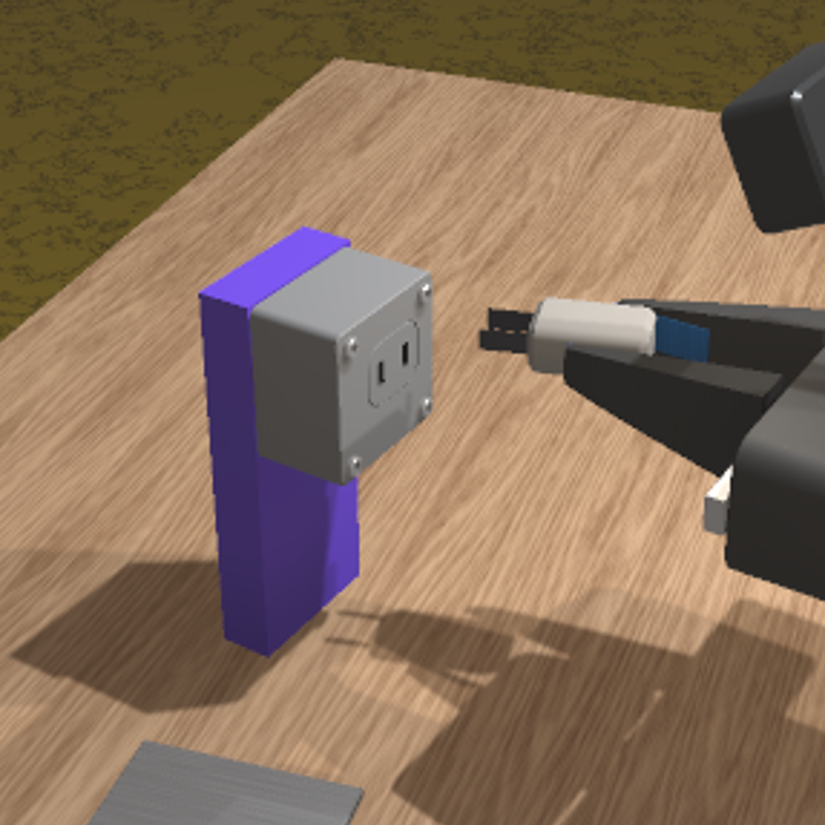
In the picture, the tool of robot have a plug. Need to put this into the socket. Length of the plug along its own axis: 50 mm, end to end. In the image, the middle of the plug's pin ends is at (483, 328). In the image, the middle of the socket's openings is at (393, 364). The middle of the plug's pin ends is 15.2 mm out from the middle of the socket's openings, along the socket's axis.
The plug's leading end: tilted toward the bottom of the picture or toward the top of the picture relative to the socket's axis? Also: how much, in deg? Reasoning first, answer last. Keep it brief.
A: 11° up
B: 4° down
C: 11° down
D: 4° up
Leading end at (483, 328)
50 mm back along its center line: (650, 345)
If it were straight, that would be at (632, 375)
The difference has a component of 34.3 px toward the top of the picture
At about 3.45 px/mm, that's 34.3 / 3.45 = 9.9 mm
Its tail end leans asin(9.9 / 50) = 11° that way, so its leading end points toward the bottom of the picture
So: C
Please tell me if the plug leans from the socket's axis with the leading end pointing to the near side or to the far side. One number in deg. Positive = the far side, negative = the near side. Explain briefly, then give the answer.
If it were straight, the plug would be seen about 63° from end-on
It's seen about 80° from end-on
Its tail end leans 80 - 63 = 17° to the far side, so its leading end points to the near side
So: -17
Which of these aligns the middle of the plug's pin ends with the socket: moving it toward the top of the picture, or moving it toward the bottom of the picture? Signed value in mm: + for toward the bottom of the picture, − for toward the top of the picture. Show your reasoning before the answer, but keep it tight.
Leading end at (483, 328), socket at (393, 364)
Gap along the axis ≈ 15.2 mm
Pushed straight in, it lands at (440, 315)
Its miss has a component of 60.9 px toward the top of the picture
Scale that way ≈ 3.37 px/mm
Offset = 60.9 / 3.37 = 18.1 mm
So: 18.1
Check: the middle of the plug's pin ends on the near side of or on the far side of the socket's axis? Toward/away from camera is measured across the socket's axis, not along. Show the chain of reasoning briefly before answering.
Leading end at (483, 328), socket at (393, 364)
Gap along the axis ≈ 15.2 mm
Pushed straight in, it lands at (440, 315)
Its miss has a component of 29.4 px to the far side
Scale that way ≈ 1.61 px/mm
Offset = 29.4 / 1.61 = 18.3 mm
So: Far side
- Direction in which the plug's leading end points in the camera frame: [-0.98, -0.10, 0.17]
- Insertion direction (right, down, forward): [-0.86, -0.26, 0.44]
